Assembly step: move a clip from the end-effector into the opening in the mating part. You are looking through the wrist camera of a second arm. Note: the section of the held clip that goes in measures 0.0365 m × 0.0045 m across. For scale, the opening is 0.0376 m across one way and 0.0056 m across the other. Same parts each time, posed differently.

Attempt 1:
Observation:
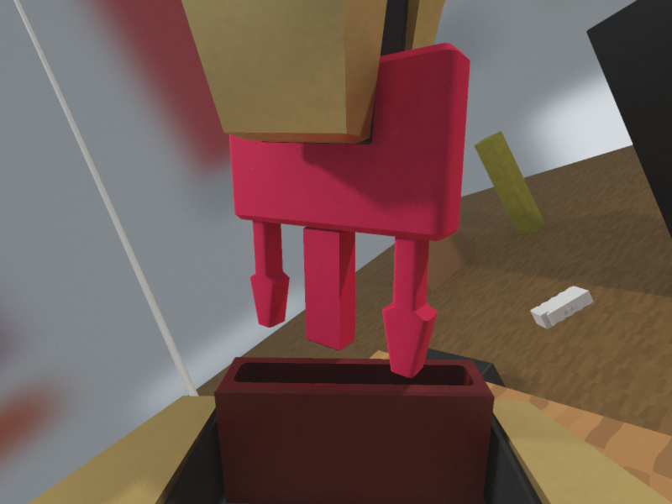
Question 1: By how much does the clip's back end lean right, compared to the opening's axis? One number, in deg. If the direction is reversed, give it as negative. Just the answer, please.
0
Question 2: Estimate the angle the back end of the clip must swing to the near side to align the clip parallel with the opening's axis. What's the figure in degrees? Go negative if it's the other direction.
2
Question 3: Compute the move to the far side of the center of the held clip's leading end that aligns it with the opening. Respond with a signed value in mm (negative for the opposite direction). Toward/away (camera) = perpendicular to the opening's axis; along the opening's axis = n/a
-6
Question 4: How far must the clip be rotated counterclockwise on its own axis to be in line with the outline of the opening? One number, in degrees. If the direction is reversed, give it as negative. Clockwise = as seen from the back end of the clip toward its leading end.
34
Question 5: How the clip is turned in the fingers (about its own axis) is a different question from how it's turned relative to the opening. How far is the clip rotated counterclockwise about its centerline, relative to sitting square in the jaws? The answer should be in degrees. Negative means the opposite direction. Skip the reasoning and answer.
-11
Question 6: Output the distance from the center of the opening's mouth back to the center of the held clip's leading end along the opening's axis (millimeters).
3 mm

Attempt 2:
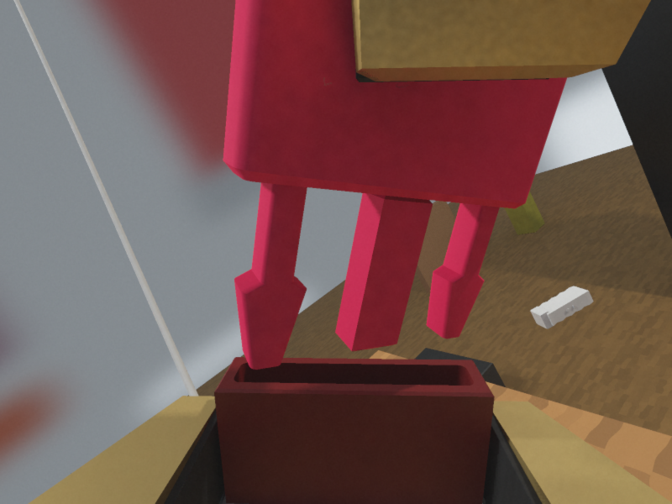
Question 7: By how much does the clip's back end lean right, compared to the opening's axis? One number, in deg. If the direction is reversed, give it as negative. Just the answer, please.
11
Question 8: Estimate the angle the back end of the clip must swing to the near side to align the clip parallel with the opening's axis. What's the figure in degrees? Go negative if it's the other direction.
-2
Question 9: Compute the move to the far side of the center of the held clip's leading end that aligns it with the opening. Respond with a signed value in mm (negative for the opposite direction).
7
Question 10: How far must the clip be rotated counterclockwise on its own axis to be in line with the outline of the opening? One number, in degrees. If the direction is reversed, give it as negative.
-31
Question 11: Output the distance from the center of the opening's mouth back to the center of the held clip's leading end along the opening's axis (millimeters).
9 mm

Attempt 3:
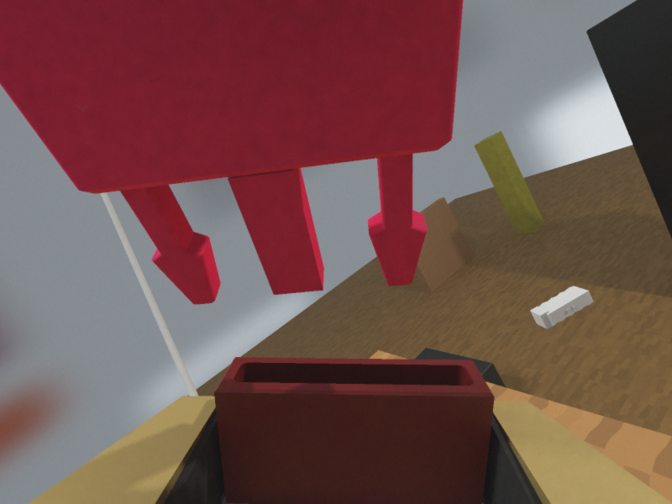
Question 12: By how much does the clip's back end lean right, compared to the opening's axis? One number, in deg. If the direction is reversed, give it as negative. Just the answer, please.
-8
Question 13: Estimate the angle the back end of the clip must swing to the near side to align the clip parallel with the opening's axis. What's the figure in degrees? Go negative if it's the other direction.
-28
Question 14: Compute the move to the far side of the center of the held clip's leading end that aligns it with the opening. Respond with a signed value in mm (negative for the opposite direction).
0
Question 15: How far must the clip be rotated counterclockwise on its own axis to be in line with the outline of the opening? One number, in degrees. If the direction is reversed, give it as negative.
0
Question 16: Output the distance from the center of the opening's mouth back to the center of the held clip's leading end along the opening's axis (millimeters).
16 mm

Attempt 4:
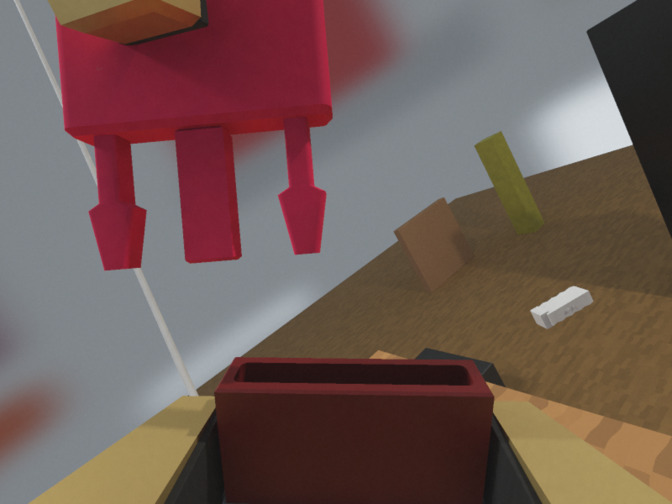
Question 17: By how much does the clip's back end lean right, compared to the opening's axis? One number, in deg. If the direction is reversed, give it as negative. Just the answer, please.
-2
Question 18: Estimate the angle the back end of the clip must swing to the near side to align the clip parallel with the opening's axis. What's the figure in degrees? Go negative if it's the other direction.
15
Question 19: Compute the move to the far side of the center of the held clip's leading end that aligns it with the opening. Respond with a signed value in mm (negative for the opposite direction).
-6
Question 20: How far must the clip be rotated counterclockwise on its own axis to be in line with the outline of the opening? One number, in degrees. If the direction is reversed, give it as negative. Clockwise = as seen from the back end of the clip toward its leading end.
-1
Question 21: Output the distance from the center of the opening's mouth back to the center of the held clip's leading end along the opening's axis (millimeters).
18 mm

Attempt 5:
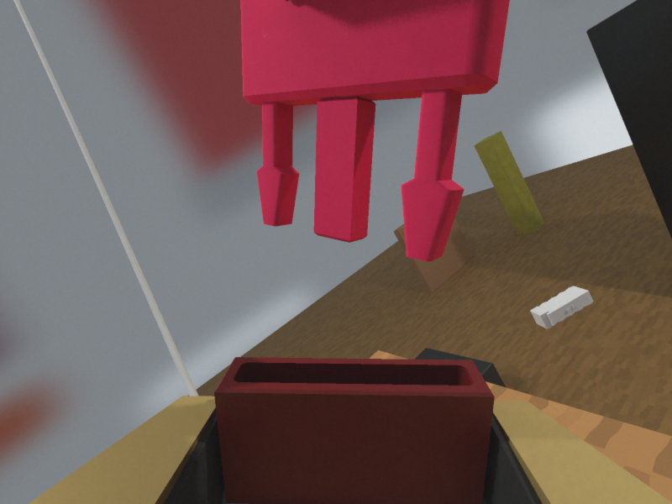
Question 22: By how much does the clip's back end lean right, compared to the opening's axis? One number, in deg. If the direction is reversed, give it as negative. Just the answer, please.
3
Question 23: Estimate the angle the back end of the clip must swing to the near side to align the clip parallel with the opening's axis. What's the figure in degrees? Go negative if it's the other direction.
-1
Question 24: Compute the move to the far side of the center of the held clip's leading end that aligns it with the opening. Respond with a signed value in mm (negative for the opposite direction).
-5
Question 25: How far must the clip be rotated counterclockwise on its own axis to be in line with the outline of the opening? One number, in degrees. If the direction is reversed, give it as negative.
37
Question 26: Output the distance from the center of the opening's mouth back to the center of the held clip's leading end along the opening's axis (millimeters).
21 mm

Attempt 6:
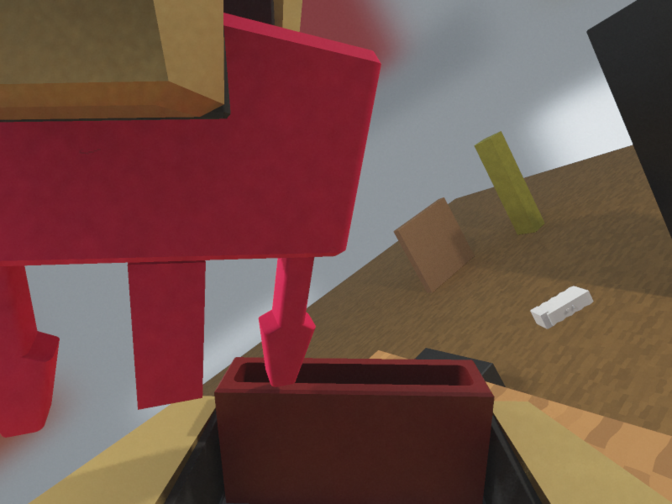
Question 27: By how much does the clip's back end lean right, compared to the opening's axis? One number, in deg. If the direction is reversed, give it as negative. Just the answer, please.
8
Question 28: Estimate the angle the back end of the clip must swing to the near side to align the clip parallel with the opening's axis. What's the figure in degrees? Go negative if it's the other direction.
-11
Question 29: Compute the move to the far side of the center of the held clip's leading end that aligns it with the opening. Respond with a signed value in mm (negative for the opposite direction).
5
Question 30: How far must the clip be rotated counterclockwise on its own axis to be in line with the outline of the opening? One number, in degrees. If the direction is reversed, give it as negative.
-27
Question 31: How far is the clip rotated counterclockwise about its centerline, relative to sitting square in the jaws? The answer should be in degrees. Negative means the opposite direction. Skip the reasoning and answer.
27
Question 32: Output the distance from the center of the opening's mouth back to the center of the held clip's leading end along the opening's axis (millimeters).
4 mm
